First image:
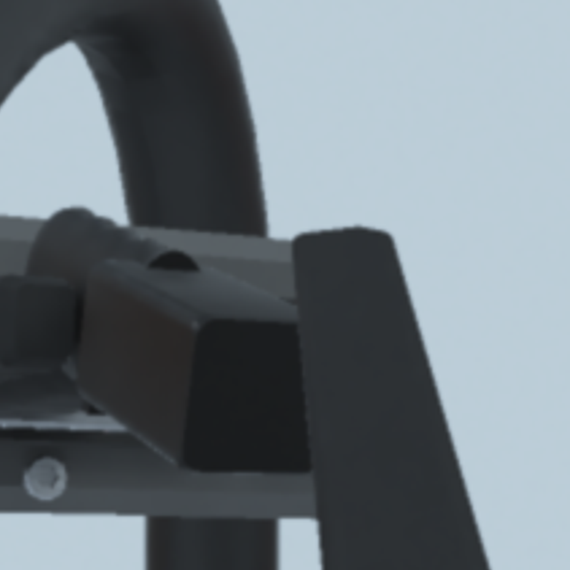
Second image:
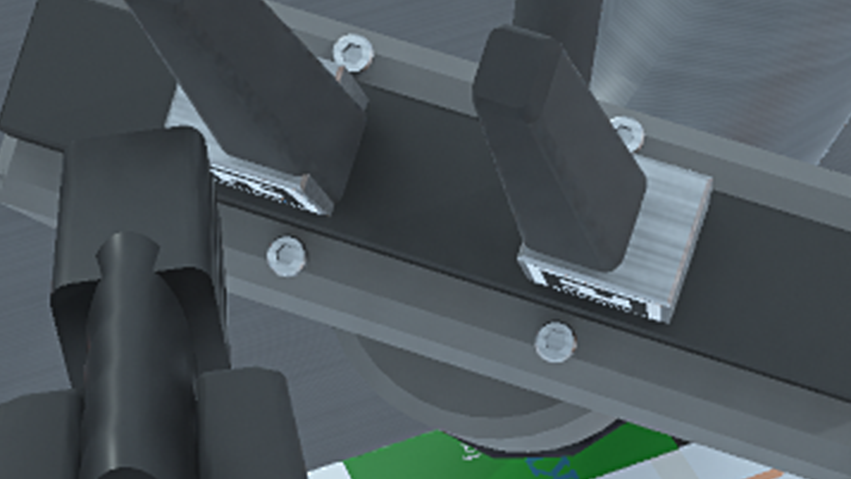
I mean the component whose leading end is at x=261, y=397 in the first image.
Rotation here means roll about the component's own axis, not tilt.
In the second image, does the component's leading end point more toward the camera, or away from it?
Away
